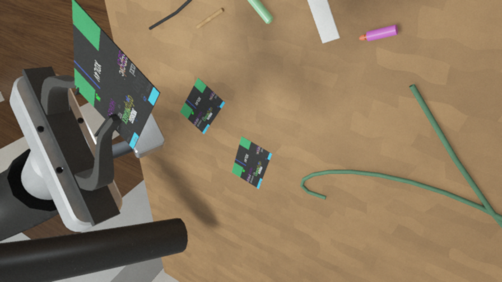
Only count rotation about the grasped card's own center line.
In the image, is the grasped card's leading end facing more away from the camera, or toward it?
Toward

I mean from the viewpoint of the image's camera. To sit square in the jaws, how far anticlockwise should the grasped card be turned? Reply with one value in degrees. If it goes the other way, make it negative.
-17
